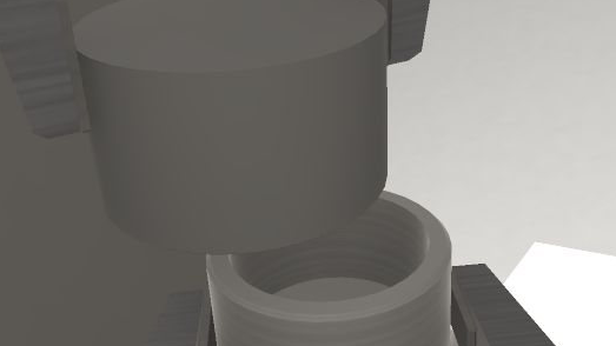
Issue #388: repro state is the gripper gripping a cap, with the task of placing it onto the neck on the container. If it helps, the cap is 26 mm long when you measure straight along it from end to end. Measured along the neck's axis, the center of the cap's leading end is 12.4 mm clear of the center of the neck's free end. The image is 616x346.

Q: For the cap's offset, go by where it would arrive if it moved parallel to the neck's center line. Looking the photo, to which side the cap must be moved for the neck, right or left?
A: Right

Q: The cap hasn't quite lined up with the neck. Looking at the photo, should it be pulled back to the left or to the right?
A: It should be pulled back to the right.

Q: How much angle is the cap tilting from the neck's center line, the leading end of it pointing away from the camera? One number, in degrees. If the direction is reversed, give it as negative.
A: 1

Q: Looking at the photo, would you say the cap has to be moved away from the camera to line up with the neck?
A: No

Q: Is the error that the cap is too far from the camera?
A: Yes

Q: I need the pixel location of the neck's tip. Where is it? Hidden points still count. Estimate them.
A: (328, 240)

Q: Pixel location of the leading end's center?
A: (246, 174)

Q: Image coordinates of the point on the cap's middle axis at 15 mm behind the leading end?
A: (238, 88)

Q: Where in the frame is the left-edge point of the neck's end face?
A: (210, 251)

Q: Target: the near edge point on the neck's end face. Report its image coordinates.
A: (340, 312)

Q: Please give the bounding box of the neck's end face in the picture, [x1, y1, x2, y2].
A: [210, 185, 446, 313]

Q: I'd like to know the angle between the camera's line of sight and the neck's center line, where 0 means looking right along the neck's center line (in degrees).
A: 58

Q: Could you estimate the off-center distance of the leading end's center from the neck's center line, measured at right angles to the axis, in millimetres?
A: 12.6

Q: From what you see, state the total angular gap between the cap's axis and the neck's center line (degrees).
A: 2
